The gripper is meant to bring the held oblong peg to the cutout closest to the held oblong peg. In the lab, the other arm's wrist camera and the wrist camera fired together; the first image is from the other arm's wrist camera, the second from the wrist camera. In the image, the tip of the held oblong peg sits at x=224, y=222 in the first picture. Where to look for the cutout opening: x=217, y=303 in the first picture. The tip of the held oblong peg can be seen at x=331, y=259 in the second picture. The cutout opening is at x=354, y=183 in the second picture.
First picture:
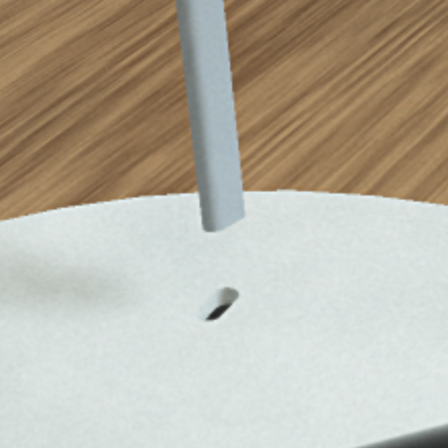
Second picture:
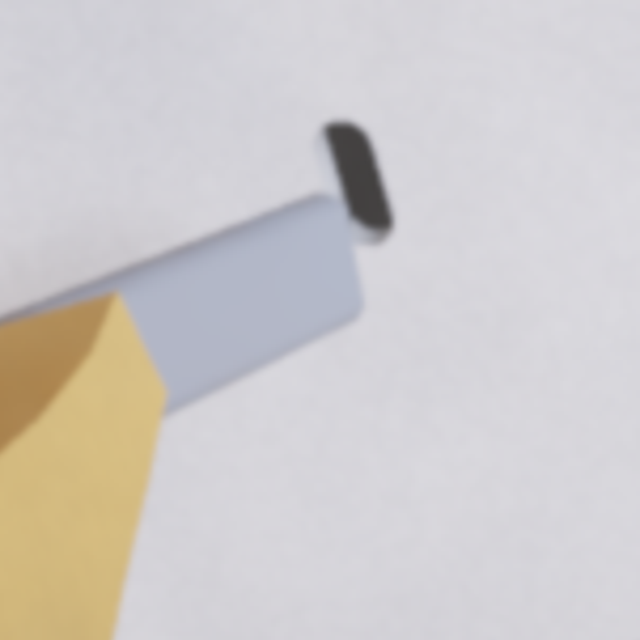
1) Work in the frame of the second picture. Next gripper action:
Swing the held oblong peg's tail end 13° right and 9° down in the image, pivoting on its leading end. Move the held oblong peg 2 mm left. Then push it straight in.
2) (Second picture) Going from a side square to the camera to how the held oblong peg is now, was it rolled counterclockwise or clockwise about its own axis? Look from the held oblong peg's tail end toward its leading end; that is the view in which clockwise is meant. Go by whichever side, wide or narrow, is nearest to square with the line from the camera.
Clockwise
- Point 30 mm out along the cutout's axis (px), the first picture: x=207, y=85
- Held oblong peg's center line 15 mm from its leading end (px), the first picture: x=210, y=97
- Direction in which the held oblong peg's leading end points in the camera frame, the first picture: [0.13, 0.88, 0.46]
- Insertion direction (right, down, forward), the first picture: [0.07, 0.72, 0.69]
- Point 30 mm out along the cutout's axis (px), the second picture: x=218, y=398
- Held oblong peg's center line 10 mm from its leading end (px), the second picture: x=239, y=300
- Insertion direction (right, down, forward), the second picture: [0.02, -0.46, 0.89]
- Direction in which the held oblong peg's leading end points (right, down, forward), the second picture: [0.25, -0.31, 0.92]
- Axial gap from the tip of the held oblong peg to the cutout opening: 13 mm
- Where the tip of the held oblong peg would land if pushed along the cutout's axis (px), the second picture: x=380, y=179
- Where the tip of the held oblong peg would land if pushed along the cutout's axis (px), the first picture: x=227, y=307
